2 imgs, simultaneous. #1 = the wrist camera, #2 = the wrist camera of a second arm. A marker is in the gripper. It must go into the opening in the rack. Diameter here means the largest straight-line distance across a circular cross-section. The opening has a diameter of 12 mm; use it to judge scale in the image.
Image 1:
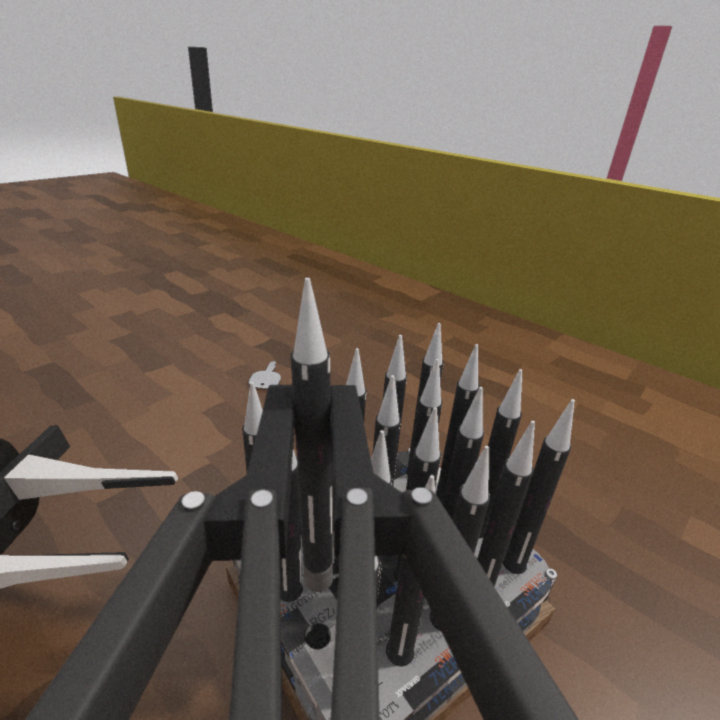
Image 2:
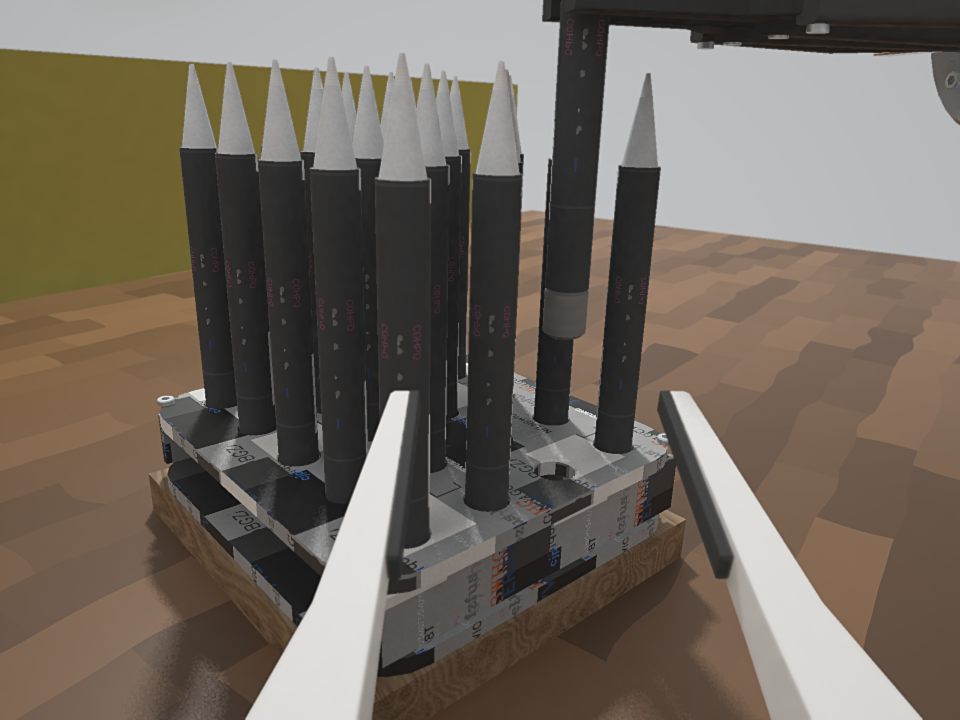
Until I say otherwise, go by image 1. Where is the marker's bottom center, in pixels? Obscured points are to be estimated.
[318, 580]

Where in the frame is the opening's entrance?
[318, 635]

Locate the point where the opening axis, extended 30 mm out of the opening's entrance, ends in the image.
[318, 596]

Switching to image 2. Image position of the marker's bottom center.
[563, 333]

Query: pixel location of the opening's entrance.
[554, 469]

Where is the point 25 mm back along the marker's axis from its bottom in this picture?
[569, 242]

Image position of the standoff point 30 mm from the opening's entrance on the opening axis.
[561, 372]

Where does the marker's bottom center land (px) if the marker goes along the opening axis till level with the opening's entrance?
[554, 469]

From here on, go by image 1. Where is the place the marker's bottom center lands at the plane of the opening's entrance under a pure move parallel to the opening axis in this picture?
[318, 635]

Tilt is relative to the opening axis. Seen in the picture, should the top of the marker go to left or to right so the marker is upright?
right

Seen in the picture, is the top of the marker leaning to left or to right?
left

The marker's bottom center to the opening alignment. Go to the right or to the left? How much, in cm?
0.00 cm

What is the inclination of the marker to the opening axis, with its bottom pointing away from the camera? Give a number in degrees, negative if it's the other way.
-1

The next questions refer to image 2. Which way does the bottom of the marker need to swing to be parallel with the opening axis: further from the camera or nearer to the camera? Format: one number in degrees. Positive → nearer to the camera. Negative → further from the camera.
+2

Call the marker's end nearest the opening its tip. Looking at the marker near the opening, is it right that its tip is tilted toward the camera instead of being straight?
No
